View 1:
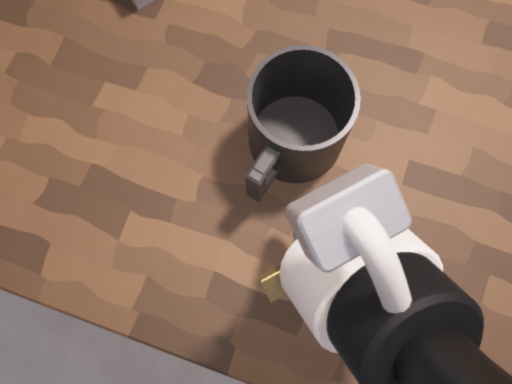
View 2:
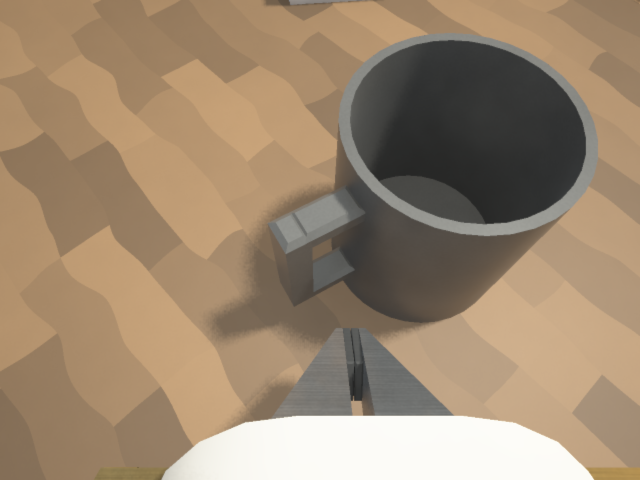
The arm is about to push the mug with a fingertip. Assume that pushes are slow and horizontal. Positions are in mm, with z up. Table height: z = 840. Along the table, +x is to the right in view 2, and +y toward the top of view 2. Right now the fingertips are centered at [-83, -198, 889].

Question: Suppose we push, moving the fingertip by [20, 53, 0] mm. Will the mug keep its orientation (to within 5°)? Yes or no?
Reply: No

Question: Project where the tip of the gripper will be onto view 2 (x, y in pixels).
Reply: [398, 203]

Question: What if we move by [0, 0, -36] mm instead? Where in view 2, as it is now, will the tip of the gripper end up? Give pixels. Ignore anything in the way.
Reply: [344, 366]

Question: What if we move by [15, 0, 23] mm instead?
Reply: [408, 326]

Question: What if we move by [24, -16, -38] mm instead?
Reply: [408, 411]

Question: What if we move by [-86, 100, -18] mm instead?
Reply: [152, 134]
